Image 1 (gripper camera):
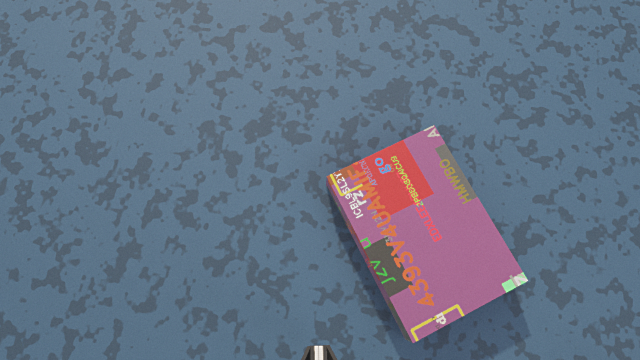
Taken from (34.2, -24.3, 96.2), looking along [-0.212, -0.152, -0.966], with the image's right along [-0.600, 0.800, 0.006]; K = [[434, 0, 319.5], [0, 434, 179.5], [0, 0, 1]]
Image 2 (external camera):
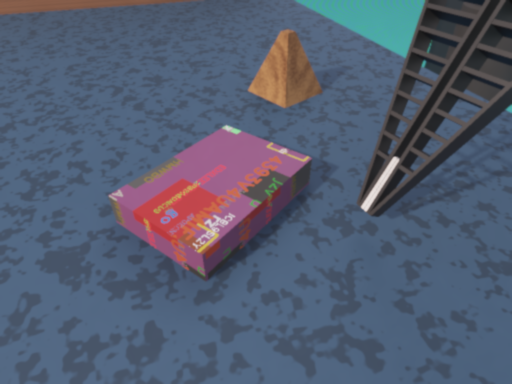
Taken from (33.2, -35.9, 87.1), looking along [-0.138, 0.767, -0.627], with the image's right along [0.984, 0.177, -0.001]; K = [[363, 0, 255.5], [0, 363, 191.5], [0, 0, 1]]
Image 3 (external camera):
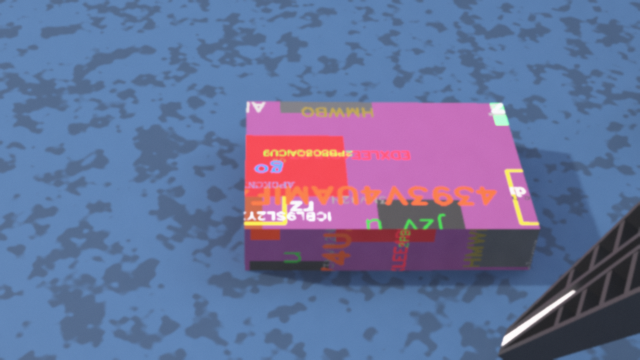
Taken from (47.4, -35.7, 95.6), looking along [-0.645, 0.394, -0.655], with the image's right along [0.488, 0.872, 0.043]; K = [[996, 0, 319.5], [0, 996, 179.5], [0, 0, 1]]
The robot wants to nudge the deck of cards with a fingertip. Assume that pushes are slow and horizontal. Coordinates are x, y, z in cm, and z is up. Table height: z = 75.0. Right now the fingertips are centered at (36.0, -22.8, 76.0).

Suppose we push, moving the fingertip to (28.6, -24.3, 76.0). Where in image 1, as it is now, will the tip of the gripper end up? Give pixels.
(388, 198)

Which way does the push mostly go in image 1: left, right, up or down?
up

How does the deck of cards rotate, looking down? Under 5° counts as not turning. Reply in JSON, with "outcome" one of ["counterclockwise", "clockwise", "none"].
{"outcome": "clockwise"}
